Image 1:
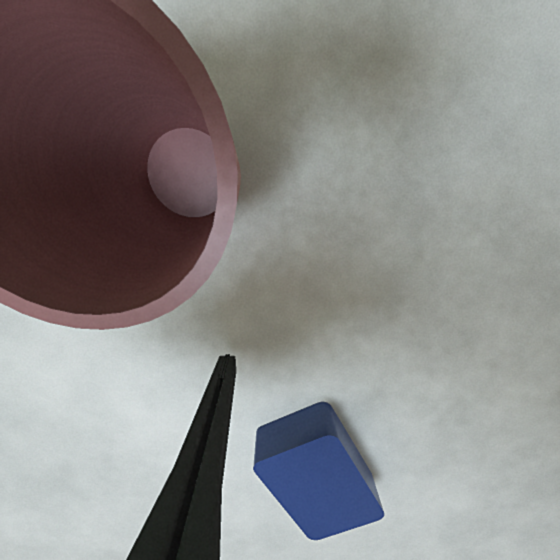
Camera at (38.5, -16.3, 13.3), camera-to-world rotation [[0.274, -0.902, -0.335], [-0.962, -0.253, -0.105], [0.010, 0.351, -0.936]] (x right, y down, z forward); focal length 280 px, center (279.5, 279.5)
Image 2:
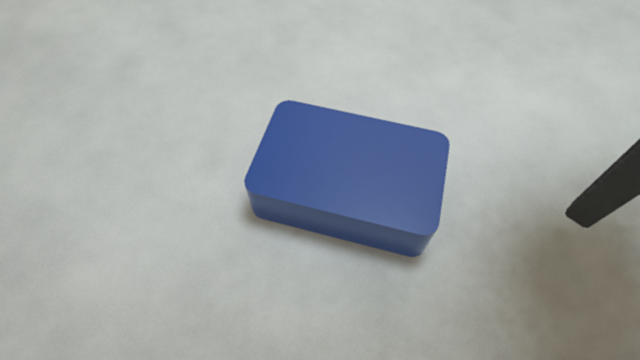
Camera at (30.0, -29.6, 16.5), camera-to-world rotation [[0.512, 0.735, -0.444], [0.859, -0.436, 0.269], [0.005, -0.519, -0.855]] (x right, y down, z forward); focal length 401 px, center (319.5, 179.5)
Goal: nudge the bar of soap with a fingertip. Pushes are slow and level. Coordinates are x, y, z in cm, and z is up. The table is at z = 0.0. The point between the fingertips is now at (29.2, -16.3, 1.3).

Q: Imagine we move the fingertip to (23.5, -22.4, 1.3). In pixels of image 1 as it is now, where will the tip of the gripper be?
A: (307, 460)

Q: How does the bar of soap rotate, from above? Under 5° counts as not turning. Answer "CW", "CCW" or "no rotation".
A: no rotation

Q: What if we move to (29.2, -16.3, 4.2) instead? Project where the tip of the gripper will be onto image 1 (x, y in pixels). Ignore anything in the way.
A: (217, 405)
